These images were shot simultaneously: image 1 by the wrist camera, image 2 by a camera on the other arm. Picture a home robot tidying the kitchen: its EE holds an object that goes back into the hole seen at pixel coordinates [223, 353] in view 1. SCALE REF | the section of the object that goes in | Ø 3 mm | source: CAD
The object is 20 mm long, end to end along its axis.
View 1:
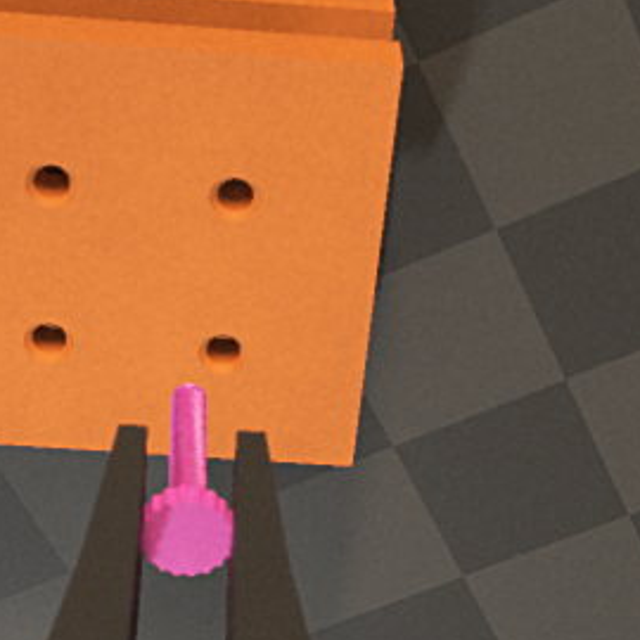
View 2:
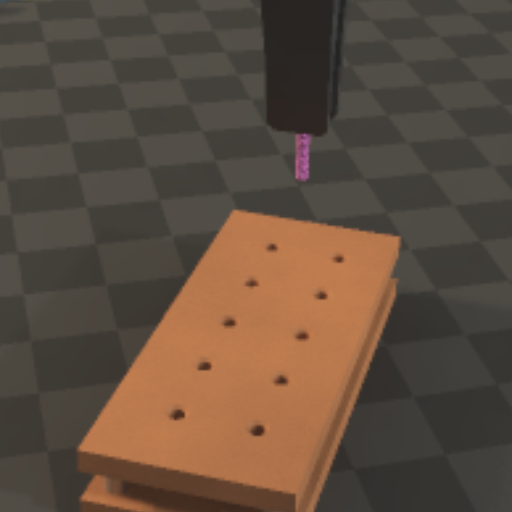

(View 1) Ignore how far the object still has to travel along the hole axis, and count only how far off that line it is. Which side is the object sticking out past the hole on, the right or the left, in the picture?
left

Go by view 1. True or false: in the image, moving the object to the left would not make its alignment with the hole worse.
False

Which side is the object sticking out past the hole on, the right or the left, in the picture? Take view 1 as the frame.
left

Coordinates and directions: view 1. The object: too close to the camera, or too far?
Too close

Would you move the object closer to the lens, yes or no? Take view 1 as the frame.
No
